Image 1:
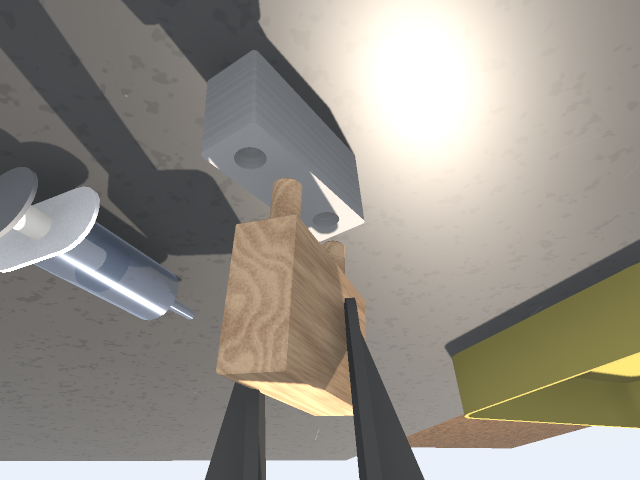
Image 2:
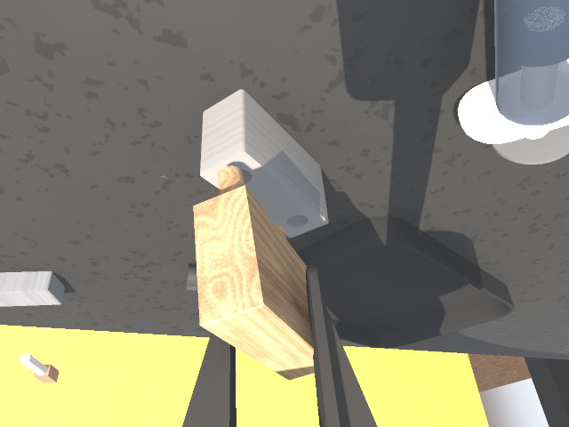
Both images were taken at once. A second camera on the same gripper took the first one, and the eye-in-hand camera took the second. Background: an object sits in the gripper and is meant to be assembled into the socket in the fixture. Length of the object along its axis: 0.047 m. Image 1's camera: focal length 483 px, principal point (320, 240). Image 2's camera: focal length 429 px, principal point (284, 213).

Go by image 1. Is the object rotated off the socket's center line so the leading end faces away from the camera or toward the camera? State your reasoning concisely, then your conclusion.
If it were straight, the object would be seen about 55° from end-on
It's seen about 59° from end-on
Its rear end leans 59 - 55 = 4° away from the camera, so its leading end points toward the camera
=> Toward
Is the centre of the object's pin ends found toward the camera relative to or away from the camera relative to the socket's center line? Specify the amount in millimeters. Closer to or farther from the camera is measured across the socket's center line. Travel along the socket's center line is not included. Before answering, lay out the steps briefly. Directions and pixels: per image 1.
Image 1: leading end at (312, 218), socket at (291, 192)
Image 2: leading end at (254, 204), socket at (270, 201)
Let g be the gap along the axis, d the offset away from image 1's camera, and s the offset to the right in image 1
s ≈ 5.3 mm
In image 1 it looks 7.3 mm out along the axis: 0.78 g + 0.62 d - 0.02 s = 7.3
In image 2 it looks 0.8 mm out along the axis: 0.82 g - 0.57 d = 0.8
Solving: g = 5.0 mm, d = 5.7 mm
=> Away, 5.7 mm
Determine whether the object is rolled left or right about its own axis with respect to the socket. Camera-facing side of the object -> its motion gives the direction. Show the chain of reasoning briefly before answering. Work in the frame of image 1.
Across its leading end, its midline runs from (301, 220) to (324, 216)
Matched to the socket, that would run from (302, 221) to (323, 214)
So it's rolled about 13° right
=> Right
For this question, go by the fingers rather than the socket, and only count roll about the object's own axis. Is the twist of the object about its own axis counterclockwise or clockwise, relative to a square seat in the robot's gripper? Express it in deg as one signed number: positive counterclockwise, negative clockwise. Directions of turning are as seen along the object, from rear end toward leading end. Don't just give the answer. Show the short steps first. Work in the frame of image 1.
Across its leading end, its midline runs from (301, 220) to (324, 216)
Square in the fingers, that would run from (300, 217) to (325, 218)
So it's rolled about 21° counterclockwise
=> 21
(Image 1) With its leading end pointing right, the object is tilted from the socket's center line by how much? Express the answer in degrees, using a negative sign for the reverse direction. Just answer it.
6
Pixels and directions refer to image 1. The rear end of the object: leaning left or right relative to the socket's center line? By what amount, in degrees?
Left, 6 degrees
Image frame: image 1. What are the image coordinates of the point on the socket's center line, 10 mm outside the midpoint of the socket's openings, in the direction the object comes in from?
(293, 222)
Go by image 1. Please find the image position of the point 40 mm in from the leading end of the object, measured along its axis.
(305, 366)
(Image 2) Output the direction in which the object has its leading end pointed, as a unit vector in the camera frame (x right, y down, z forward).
[-0.17, -0.78, 0.60]
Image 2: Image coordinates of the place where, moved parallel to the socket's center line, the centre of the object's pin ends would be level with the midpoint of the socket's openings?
(253, 192)
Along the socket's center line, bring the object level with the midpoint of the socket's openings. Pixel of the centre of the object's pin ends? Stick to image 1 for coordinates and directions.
(311, 203)
